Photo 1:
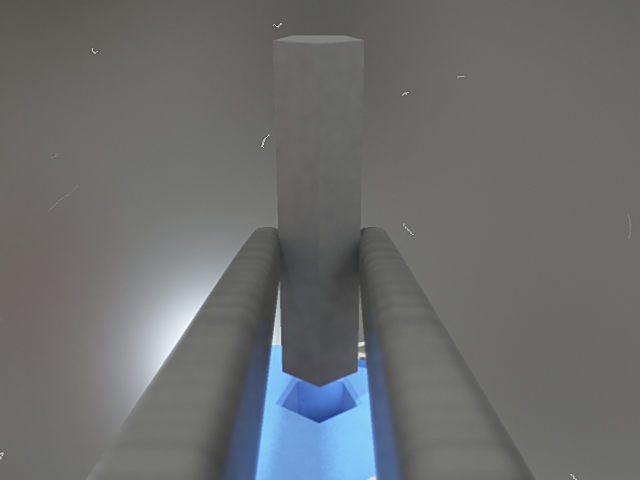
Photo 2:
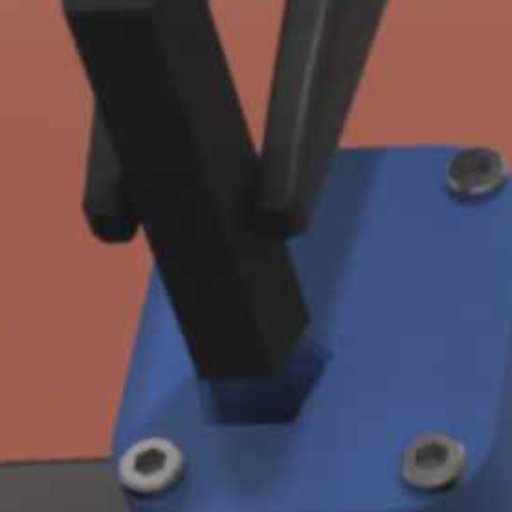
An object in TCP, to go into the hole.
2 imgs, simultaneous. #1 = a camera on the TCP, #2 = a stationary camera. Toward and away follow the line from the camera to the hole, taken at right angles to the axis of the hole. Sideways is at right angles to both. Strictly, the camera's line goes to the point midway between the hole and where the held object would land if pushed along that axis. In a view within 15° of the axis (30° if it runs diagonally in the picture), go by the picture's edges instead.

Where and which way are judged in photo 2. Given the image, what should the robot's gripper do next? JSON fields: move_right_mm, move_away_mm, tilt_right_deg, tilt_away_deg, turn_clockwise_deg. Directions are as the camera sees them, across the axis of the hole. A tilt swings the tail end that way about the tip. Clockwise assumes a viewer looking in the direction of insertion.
{"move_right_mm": 0.0, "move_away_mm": -0.1, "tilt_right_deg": 0, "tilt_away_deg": 0, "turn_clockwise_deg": 0}

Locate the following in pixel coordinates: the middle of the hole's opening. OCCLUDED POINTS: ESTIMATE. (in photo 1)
(319, 395)

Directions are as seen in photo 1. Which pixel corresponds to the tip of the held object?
(320, 365)

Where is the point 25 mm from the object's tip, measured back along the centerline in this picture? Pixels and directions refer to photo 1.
(319, 227)

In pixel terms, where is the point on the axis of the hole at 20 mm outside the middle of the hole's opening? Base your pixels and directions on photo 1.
(319, 291)

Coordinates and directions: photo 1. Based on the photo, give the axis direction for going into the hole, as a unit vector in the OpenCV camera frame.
[0.00, 0.93, 0.36]

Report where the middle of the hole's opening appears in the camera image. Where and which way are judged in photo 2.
(259, 375)

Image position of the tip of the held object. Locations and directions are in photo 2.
(246, 337)

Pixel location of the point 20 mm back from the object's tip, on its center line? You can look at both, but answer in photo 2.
(201, 208)

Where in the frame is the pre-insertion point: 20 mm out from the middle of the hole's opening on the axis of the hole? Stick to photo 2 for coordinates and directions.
(216, 249)

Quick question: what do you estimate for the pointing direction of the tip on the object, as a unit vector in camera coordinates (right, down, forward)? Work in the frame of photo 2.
[0.11, 0.70, 0.70]

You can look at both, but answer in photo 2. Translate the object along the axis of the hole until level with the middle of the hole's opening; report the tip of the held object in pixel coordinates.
(258, 374)

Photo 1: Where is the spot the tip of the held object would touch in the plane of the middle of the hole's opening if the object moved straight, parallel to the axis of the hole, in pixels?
(320, 395)
